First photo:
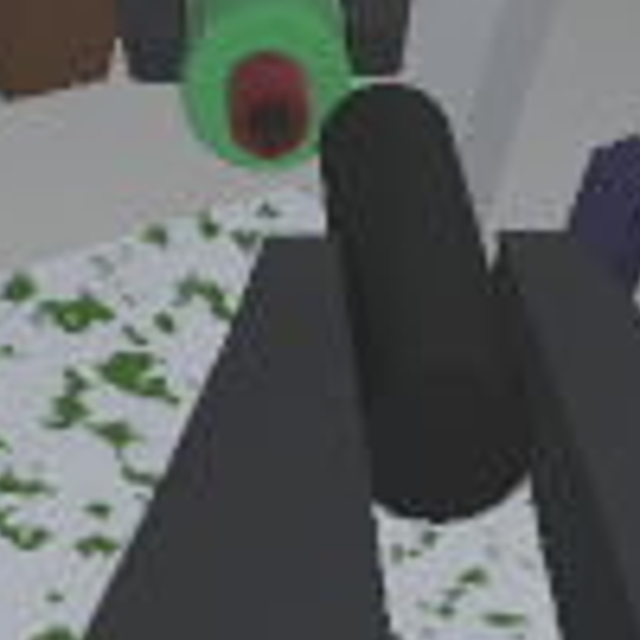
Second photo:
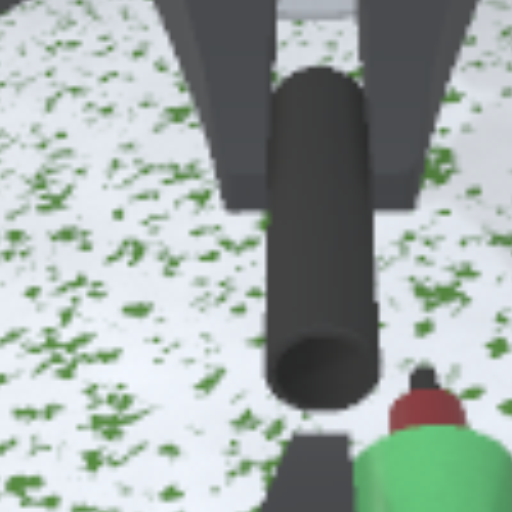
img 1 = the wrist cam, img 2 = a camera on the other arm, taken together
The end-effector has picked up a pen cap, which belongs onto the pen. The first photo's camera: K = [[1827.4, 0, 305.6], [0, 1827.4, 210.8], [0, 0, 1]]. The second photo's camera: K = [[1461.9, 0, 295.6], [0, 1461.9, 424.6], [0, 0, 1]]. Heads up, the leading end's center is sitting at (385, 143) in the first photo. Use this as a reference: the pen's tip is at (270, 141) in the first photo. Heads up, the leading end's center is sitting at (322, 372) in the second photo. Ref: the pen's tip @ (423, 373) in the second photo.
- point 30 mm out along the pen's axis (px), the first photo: (280, 297)
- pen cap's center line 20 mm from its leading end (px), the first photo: (406, 256)
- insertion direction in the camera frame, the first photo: [-0.04, -0.38, 0.93]
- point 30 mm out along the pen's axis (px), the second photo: (406, 169)
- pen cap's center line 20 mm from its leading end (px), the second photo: (320, 240)
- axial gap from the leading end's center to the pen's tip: 0.4 mm
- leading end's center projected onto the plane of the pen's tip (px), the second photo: (322, 376)
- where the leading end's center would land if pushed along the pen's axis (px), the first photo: (384, 142)

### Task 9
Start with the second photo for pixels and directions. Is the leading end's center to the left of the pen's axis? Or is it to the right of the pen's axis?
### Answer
left

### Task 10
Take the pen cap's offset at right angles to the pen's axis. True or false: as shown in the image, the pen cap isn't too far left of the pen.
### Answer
False

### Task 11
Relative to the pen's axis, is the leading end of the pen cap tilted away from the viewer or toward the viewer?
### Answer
toward

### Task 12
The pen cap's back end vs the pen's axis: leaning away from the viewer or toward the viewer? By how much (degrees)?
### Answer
away, 3°
